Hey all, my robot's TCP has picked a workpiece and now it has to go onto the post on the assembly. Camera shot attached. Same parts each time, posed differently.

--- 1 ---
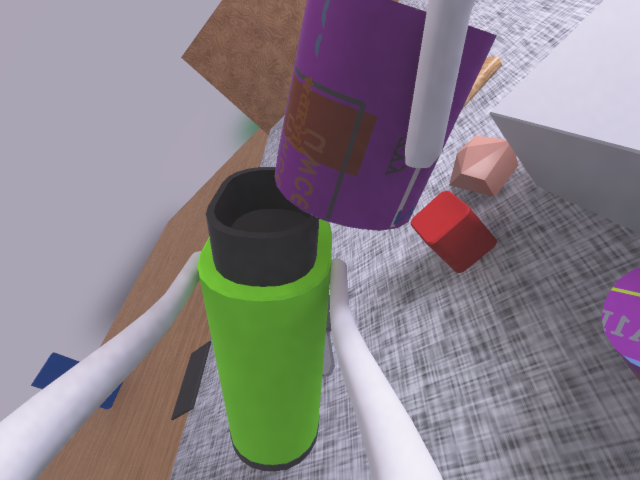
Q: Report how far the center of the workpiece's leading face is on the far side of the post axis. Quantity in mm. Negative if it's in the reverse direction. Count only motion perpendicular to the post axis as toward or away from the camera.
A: -2.7
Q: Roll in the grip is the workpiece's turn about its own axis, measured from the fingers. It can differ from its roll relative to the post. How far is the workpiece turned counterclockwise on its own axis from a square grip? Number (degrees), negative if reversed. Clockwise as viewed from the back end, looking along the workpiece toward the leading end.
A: -13
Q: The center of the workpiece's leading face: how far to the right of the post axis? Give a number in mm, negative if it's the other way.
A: +16.2
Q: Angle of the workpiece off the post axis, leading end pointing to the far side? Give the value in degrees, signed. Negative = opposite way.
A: +1
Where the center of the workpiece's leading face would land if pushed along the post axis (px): (339, 204)
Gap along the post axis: 6.3 mm

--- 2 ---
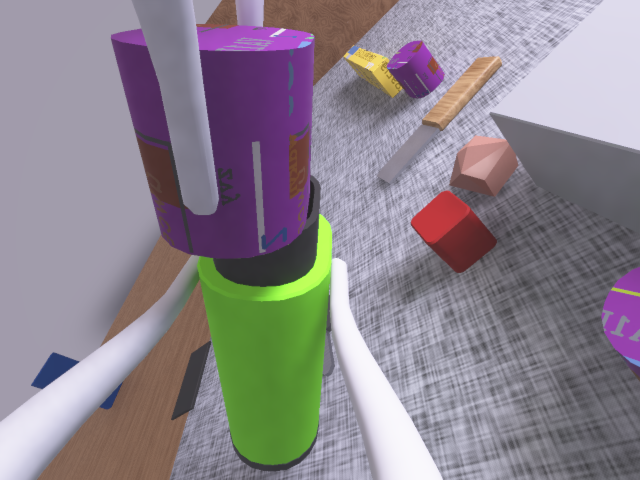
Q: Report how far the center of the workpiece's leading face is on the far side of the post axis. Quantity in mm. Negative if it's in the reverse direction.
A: -3.6
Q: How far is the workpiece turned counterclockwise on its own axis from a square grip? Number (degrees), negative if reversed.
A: 0
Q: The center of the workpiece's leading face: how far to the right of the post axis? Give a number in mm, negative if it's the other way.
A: -5.7
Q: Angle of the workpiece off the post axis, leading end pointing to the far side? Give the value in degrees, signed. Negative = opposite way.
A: 0
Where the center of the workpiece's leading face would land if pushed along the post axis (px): (242, 205)
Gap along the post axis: 0.2 mm

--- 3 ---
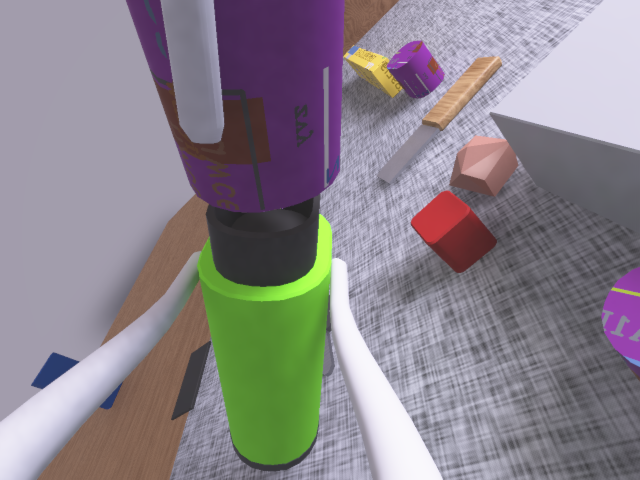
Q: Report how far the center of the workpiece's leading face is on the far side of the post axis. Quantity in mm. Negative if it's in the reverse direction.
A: -2.9
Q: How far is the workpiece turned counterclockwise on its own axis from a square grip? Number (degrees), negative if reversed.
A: +26
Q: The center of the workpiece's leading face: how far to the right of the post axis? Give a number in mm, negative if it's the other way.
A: -1.6
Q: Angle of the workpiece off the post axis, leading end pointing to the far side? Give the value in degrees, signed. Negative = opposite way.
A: +10
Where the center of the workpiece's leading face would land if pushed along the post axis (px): (260, 203)
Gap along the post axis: 11.8 mm

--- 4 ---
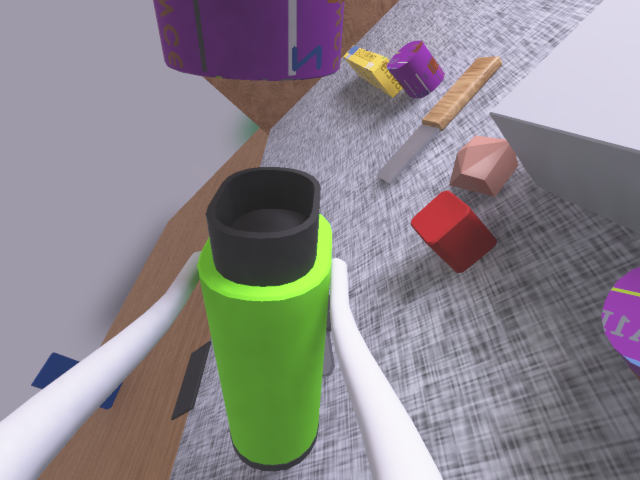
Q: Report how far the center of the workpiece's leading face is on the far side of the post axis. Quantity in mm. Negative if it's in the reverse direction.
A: 0.0
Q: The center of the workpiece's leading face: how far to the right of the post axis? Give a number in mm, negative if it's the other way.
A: 0.0
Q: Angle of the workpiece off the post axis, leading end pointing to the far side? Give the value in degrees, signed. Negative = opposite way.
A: 0
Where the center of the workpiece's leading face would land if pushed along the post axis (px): (267, 196)
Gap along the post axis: 28.2 mm
